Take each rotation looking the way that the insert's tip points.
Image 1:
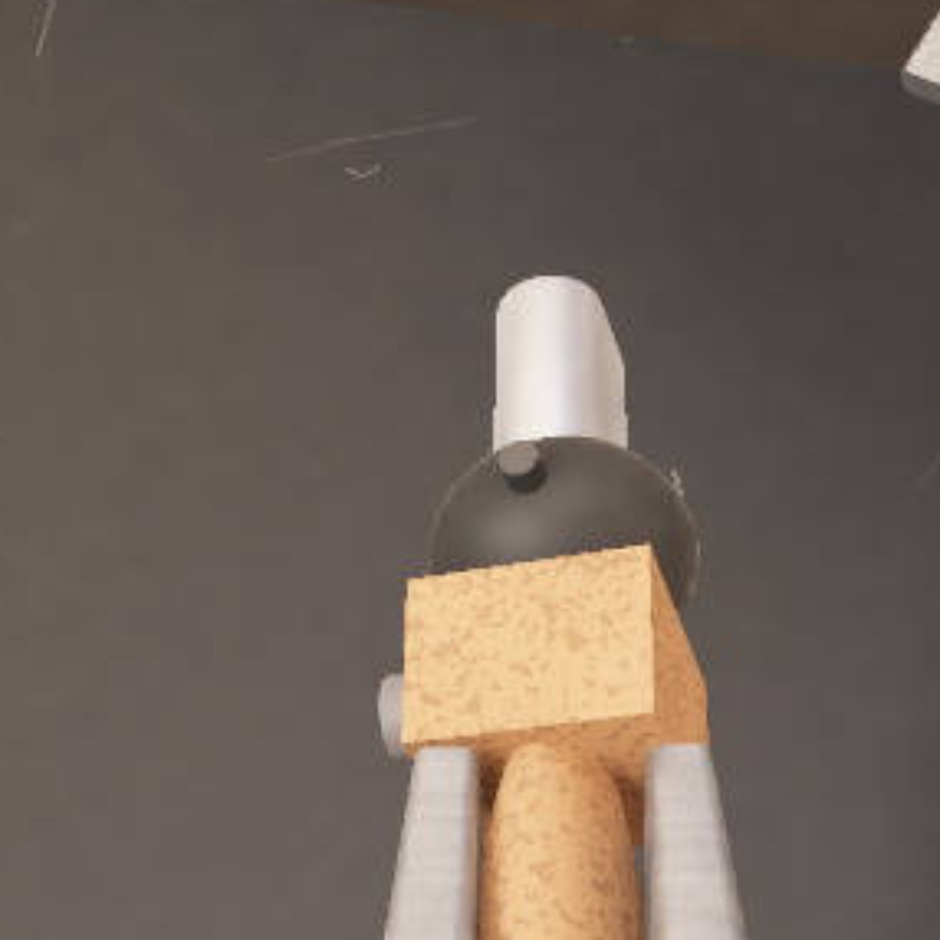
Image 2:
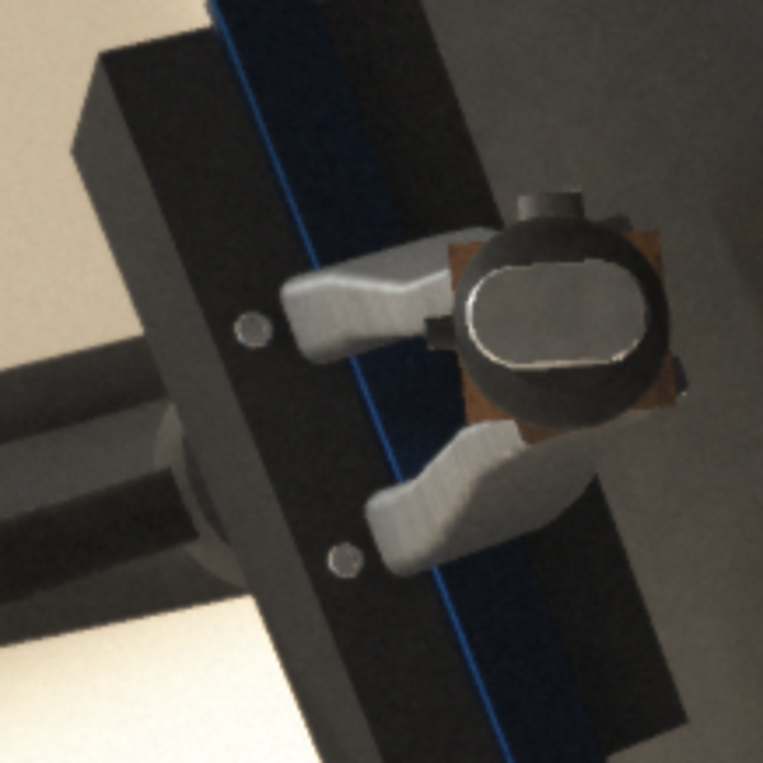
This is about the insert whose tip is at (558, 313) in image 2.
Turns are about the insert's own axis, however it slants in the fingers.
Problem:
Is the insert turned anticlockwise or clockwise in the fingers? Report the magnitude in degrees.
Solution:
anticlockwise, 14 deg
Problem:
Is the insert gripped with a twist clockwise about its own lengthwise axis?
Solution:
no
